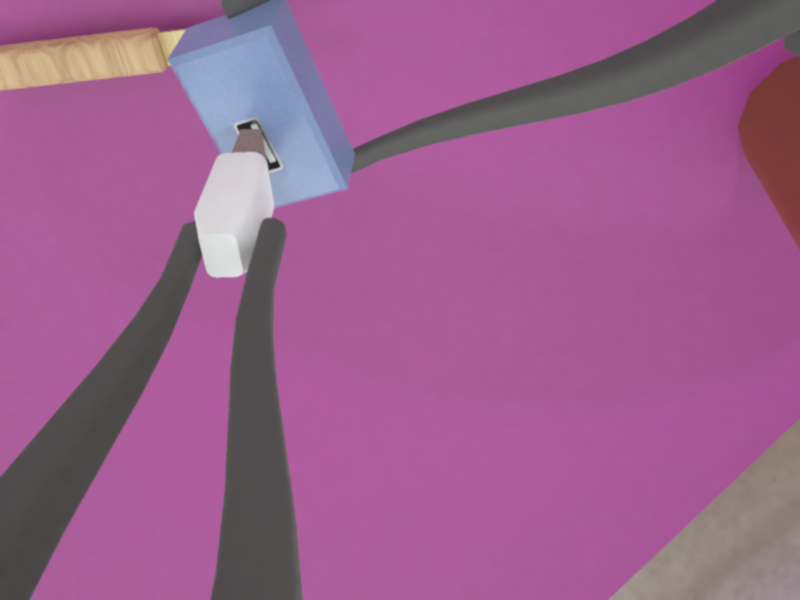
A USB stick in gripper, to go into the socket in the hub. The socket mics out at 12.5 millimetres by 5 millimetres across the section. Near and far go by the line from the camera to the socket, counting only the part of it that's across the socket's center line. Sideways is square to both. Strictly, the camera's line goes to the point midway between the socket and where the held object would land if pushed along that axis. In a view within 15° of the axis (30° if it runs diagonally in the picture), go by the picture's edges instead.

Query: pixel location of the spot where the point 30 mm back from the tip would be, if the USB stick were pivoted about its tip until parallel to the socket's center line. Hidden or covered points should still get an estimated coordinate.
(223, 242)

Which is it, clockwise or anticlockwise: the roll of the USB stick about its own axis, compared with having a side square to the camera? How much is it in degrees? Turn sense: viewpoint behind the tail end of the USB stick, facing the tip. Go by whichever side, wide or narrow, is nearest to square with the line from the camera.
Anticlockwise, 26°

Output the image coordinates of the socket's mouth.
(258, 146)

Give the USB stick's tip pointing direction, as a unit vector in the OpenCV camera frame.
[0.03, -0.62, 0.79]

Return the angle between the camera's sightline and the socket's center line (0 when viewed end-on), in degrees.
34°

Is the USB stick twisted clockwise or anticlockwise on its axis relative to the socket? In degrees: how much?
Clockwise, 16°

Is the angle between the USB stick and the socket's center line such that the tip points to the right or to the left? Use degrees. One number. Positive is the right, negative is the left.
-1

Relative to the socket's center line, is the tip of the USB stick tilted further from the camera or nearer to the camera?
Further

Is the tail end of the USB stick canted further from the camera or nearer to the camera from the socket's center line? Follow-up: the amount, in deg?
Nearer, 5°

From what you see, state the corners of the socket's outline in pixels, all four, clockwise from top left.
(235, 125), (256, 118), (281, 167), (261, 172)

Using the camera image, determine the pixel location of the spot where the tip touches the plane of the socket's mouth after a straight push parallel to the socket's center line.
(258, 146)

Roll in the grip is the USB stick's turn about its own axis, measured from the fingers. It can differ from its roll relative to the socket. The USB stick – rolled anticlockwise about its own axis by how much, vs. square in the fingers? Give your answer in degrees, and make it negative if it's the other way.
0

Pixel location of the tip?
(255, 154)

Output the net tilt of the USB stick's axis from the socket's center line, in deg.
5°
